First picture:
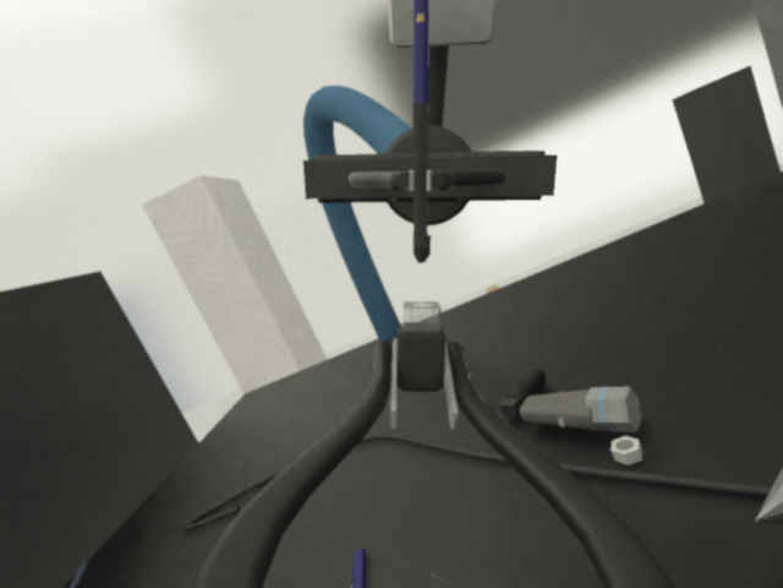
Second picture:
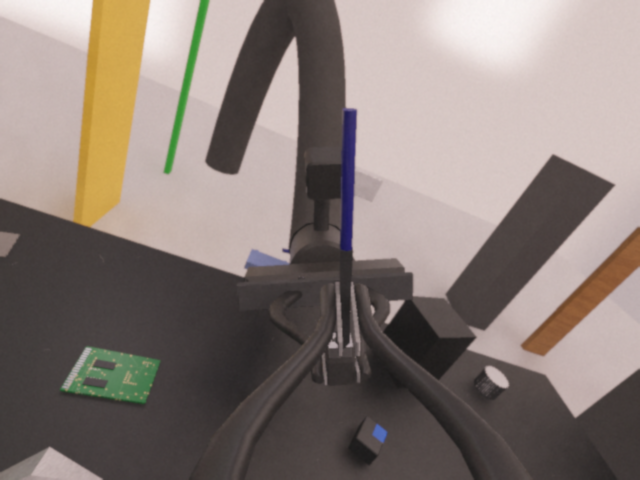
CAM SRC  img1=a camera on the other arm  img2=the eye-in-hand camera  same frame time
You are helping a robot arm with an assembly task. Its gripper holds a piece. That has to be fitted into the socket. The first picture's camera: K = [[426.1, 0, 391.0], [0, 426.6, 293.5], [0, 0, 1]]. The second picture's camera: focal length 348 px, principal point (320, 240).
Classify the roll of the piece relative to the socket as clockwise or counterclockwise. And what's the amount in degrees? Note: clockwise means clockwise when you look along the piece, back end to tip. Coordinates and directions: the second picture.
Clockwise, 4.5°
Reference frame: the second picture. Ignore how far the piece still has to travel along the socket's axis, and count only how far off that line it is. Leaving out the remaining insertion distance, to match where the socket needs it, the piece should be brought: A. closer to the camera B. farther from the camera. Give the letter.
B
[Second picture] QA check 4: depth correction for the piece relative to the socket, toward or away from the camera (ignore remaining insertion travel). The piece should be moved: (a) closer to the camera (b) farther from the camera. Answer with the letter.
b
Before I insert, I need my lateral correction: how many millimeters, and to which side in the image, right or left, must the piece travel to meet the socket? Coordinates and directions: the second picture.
1.4 mm, left
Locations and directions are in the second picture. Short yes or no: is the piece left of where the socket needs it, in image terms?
No
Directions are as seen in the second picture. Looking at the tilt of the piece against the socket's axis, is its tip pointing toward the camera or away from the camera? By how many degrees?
Toward, 3.5°
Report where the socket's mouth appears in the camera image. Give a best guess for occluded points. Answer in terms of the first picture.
(421, 304)
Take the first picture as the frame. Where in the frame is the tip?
(420, 262)
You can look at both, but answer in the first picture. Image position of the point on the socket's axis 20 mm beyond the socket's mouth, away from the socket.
(423, 232)
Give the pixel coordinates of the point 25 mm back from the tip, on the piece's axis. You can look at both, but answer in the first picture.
(420, 177)
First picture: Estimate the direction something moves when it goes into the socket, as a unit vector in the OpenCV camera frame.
[-0.01, 0.98, 0.21]
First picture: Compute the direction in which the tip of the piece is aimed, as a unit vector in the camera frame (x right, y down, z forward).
[0.02, 0.96, 0.27]
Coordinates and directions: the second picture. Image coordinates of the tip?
(343, 347)
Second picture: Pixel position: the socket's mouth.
(339, 339)
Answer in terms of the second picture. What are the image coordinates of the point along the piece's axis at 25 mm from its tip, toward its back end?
(344, 293)
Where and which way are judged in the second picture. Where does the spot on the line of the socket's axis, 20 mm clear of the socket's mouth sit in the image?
(339, 304)
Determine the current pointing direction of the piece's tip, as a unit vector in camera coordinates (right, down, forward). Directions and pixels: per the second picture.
[0.01, 0.90, 0.44]
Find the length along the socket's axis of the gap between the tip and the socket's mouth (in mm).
10.0 mm
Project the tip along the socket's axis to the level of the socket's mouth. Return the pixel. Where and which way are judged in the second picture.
(343, 364)
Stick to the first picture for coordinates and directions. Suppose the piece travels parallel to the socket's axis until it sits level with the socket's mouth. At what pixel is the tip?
(419, 294)
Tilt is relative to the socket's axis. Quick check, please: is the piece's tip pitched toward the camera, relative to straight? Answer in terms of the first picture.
No
